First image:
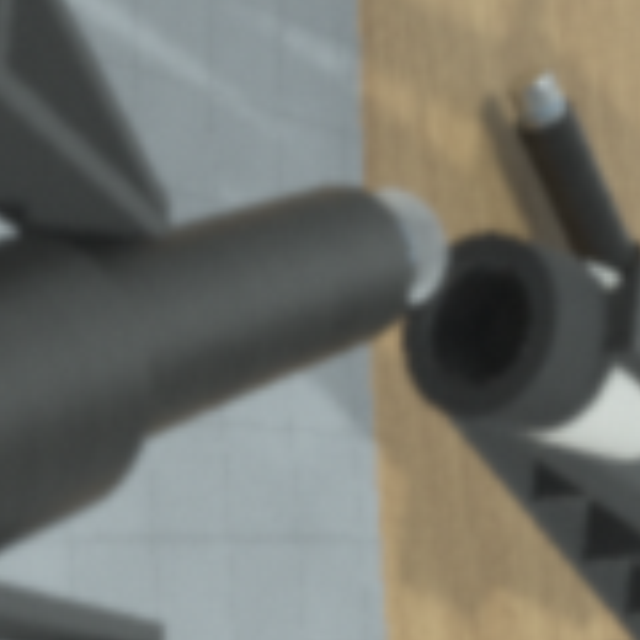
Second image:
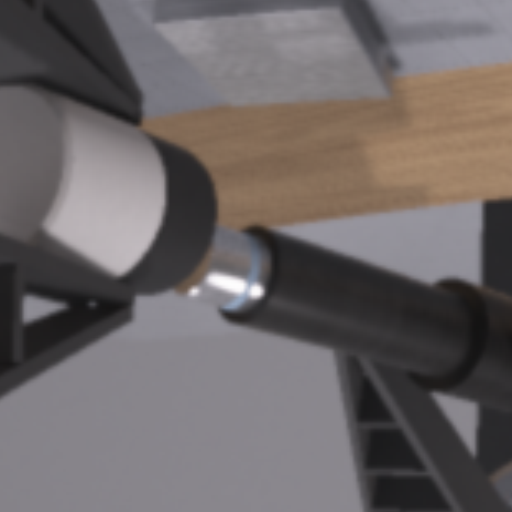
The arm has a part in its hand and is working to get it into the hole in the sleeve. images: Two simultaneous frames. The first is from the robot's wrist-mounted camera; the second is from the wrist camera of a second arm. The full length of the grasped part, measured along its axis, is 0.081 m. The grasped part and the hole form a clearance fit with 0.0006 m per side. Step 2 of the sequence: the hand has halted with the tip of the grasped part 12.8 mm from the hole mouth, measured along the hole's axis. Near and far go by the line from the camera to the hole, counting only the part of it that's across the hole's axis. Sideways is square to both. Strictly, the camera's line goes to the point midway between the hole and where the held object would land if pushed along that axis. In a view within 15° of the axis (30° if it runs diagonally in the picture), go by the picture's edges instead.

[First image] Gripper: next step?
Swing the part's rear end 17.6 degrees up in the image and 17.4 degrees farther from the camera, pivoting on its tip. Shift the part 3.5 mm down in the image and 0.5 mm farther from the camera. Then slide it straight in.
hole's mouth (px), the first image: [476, 323]
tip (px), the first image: [394, 247]
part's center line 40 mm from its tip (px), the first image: [58, 367]
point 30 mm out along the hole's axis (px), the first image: [210, 242]
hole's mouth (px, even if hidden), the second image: [150, 218]
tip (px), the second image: [189, 257]
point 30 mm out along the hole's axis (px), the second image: [282, 260]
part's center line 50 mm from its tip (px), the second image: [478, 345]
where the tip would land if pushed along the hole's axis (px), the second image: [124, 240]
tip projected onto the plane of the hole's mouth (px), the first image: [496, 283]
